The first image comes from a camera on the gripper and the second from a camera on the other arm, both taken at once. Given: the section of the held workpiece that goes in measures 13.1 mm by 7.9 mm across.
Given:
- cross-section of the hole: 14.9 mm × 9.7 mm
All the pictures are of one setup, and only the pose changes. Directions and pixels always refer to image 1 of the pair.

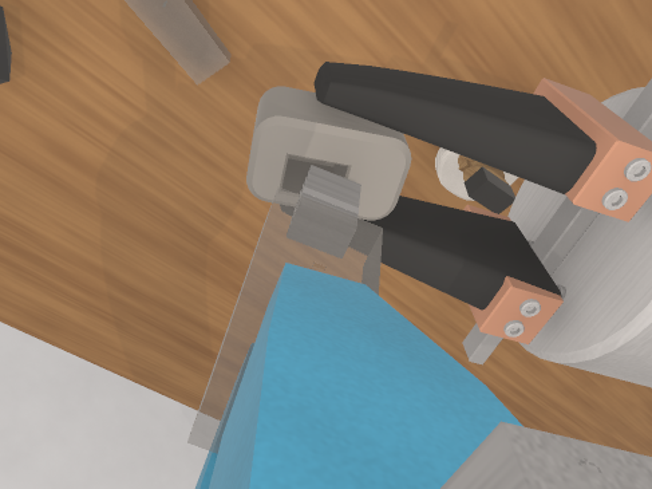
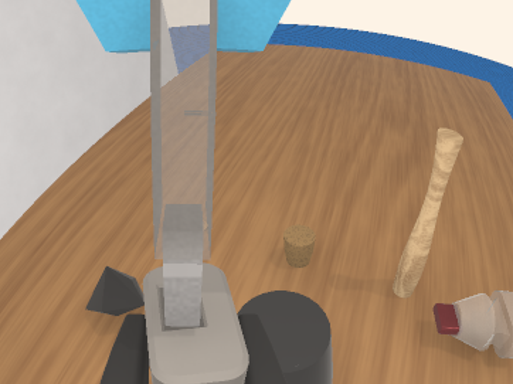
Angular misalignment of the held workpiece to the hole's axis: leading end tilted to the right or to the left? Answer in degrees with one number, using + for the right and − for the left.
7.3

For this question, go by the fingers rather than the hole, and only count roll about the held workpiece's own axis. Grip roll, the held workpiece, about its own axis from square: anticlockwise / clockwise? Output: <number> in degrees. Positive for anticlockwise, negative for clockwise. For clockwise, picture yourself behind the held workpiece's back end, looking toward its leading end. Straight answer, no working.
0.1

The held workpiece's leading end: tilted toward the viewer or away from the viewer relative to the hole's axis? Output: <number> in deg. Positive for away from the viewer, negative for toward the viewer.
4.1
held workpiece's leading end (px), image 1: (330,187)

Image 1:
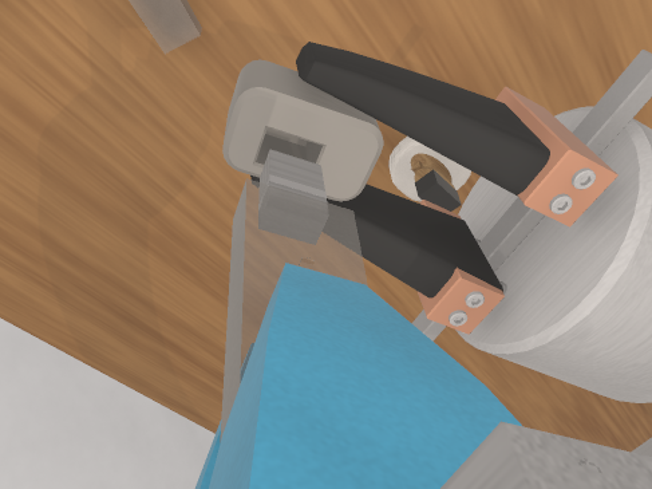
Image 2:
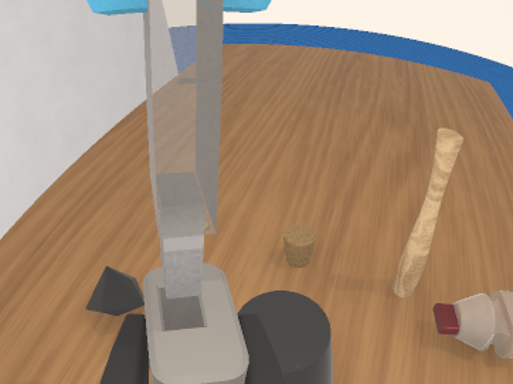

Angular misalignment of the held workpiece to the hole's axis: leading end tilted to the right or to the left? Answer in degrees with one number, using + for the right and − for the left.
0.0

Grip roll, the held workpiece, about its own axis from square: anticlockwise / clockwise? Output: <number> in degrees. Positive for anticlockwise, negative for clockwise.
0.0

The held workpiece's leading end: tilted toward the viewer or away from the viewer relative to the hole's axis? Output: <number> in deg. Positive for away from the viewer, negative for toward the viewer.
0.0
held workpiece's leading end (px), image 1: (290,170)

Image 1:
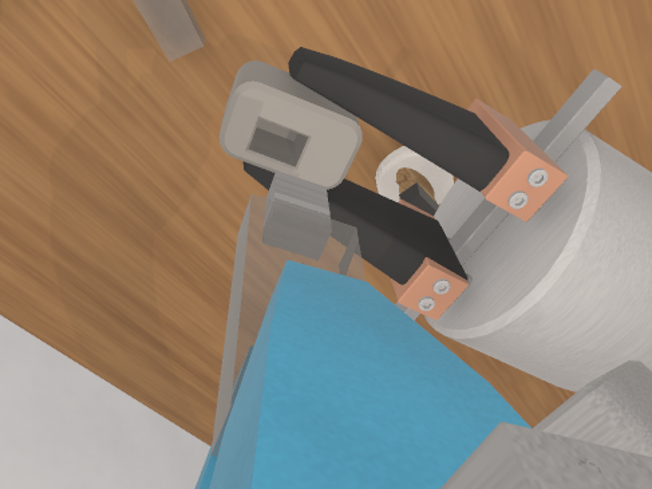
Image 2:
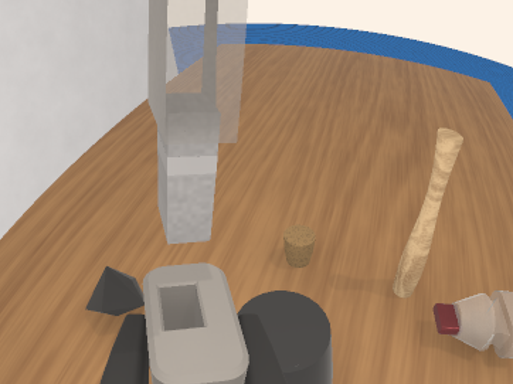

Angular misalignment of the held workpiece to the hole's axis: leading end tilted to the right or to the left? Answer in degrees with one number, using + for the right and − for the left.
0.8

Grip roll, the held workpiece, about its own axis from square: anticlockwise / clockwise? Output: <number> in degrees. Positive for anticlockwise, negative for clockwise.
0.1

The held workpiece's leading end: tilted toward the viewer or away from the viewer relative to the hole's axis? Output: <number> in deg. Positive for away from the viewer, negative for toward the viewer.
2.7
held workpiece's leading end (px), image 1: (295,192)

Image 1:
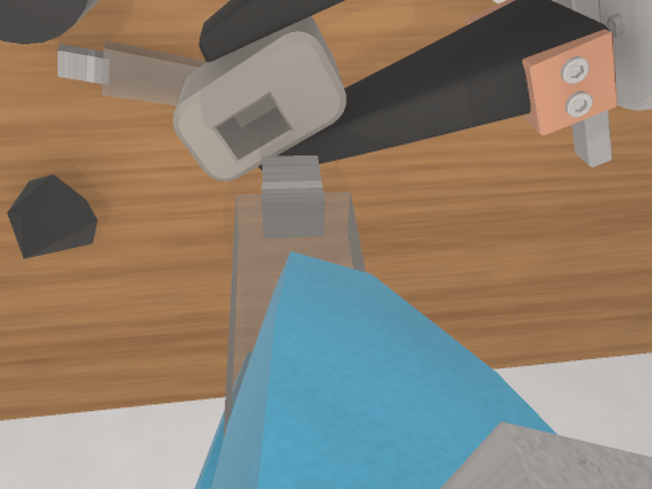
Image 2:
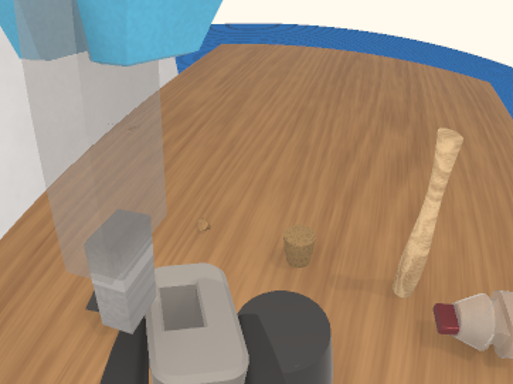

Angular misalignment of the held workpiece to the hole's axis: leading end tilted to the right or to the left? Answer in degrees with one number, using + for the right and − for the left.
0.0

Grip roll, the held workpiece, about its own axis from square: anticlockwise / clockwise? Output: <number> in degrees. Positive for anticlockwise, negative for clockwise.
20.1

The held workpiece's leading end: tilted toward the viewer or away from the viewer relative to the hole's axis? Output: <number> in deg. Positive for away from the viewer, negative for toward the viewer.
0.0
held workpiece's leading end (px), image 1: (290,170)
